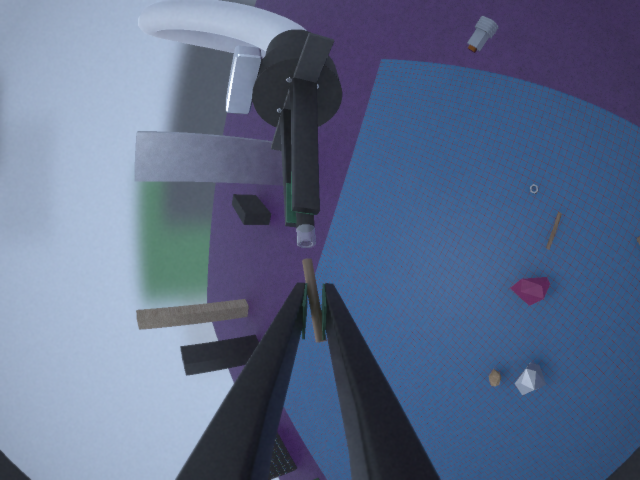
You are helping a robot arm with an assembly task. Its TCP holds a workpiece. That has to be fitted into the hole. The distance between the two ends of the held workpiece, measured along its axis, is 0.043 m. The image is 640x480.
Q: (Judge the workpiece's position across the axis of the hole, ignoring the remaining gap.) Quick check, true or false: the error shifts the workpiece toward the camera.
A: True
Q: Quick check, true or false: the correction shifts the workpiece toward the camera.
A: False
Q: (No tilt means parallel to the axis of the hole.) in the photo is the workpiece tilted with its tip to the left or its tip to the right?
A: left
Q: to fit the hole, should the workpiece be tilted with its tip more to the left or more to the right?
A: right
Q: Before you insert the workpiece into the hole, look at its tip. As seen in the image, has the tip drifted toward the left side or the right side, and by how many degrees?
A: The left side, 6 degrees
